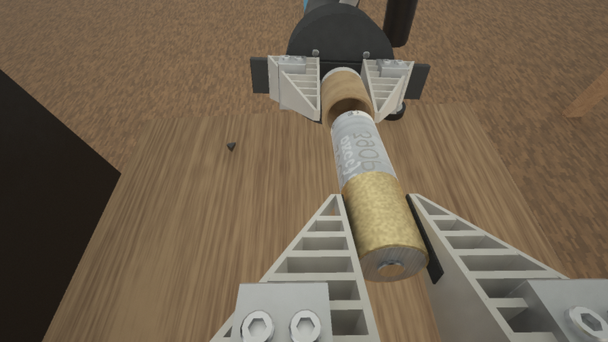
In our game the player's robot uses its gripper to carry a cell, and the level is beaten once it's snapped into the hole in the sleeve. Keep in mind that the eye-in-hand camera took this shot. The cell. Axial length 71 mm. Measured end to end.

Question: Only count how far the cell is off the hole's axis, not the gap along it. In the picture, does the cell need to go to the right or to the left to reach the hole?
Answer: It needs to go to the left.

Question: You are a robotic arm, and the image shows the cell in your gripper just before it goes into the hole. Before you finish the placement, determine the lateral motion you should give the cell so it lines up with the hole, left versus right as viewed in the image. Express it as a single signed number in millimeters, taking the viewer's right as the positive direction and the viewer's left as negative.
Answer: -0.9 mm

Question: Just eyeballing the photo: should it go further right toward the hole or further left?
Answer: It should go further left.
